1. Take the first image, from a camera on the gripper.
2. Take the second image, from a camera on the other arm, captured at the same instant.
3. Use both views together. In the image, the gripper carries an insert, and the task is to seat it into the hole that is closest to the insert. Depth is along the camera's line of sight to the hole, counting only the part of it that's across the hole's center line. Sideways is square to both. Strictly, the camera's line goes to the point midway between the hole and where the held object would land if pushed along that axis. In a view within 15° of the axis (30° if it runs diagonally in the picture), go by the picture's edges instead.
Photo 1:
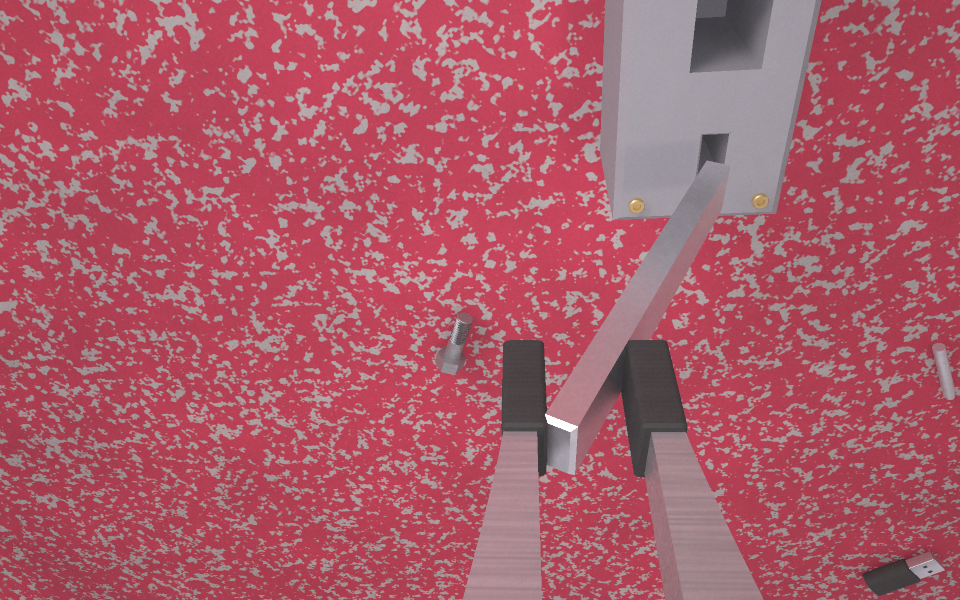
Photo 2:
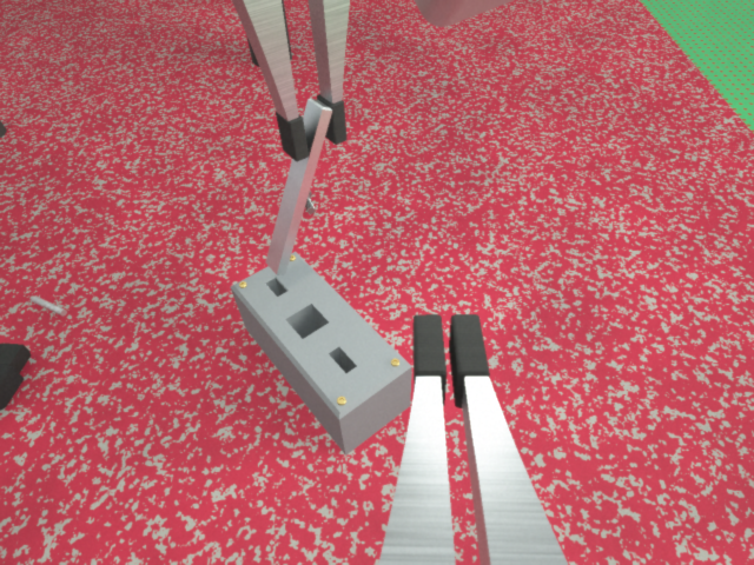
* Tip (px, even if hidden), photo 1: (715, 183)
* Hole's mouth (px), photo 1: (712, 159)
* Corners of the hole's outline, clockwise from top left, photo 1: (702, 135), (729, 134), (722, 181), (696, 182)
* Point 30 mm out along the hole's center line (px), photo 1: (742, 226)
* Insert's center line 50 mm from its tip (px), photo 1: (639, 311)
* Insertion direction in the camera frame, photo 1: [0.04, -0.62, 0.78]
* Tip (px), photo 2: (275, 269)
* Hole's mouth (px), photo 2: (276, 286)
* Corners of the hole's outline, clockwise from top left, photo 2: (265, 282), (275, 277), (287, 290), (277, 296)
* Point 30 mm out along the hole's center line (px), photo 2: (264, 245)
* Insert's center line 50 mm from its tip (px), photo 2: (299, 179)
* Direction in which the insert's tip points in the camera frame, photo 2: [-0.32, 0.81, 0.48]
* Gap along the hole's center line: 11.8 mm
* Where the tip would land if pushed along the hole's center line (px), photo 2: (279, 284)
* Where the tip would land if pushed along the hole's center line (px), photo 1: (705, 159)
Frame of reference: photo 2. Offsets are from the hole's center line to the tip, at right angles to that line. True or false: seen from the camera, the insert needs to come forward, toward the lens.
True
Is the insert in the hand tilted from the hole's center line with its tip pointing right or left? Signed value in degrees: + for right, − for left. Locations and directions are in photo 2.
-25
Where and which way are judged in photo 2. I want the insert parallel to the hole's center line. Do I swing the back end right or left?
Left
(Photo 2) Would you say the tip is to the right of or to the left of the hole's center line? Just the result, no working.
Right
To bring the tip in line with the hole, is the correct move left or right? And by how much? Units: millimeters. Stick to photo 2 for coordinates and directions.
Left, 1.7 mm
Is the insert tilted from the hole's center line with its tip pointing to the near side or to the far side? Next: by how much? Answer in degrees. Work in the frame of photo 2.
Near side, 11°
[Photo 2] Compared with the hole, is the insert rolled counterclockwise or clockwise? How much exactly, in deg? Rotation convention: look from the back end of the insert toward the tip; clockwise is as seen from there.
Clockwise, 2°
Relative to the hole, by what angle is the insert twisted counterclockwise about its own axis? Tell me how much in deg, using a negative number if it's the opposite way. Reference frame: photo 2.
-2
